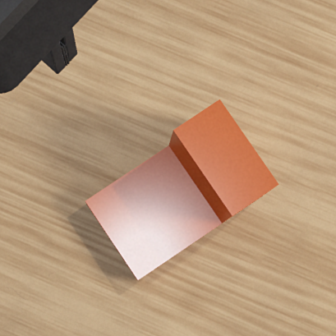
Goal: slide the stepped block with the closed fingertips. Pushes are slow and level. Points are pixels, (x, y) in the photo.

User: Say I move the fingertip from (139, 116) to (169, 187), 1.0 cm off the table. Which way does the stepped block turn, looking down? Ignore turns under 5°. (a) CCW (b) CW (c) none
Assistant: a
